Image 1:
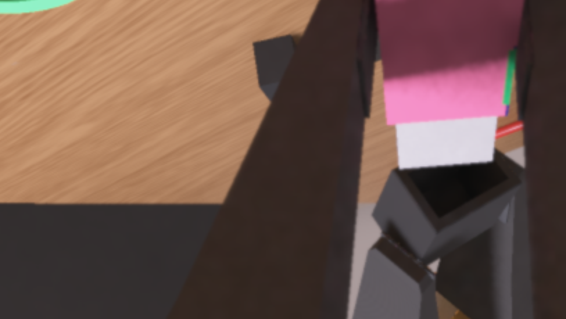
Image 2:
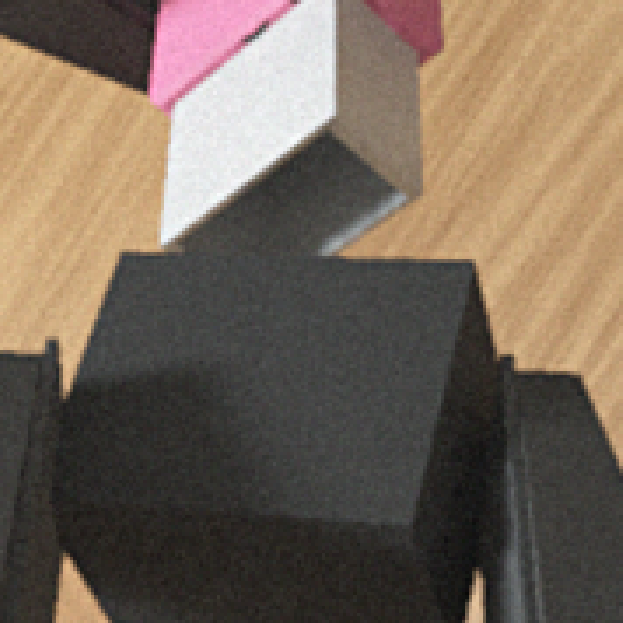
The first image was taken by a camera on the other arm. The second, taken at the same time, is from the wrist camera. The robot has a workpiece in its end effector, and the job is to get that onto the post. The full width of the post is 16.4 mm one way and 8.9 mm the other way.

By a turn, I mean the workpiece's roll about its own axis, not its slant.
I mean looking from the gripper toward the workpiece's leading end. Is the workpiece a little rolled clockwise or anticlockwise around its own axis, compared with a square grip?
anticlockwise
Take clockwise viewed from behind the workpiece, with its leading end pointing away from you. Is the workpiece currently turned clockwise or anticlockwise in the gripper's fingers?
anticlockwise
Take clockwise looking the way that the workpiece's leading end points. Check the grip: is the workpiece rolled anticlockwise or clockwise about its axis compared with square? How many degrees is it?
16° anticlockwise
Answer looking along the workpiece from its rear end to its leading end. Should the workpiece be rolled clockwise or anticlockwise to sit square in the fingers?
clockwise
